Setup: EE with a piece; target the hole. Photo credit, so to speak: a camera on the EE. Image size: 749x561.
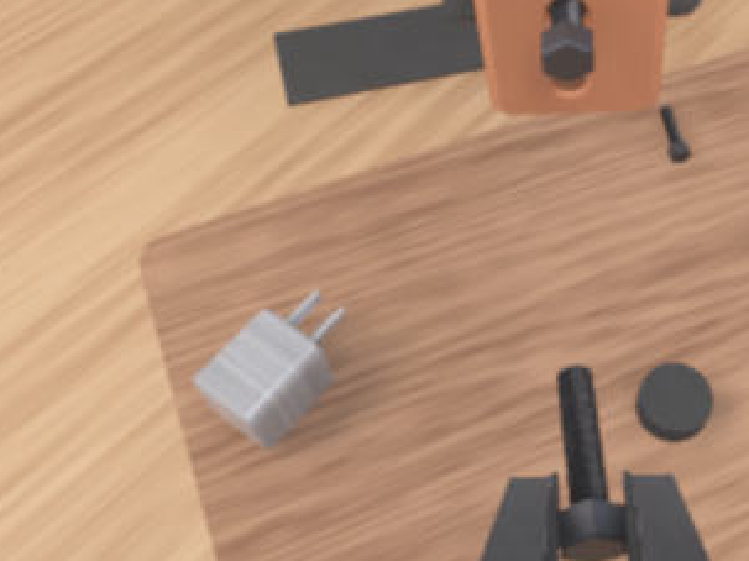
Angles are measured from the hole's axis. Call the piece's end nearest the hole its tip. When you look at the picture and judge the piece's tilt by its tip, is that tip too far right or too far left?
The tip is too far left.
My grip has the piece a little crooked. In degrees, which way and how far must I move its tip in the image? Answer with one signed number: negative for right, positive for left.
-5°
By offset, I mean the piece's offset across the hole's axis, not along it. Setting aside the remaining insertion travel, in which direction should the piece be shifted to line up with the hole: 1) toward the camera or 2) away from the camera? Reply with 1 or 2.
2
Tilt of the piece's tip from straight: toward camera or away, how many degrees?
Away, 9°
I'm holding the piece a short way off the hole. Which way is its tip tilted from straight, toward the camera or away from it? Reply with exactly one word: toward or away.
away
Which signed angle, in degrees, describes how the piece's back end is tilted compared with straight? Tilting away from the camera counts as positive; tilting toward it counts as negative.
-9°
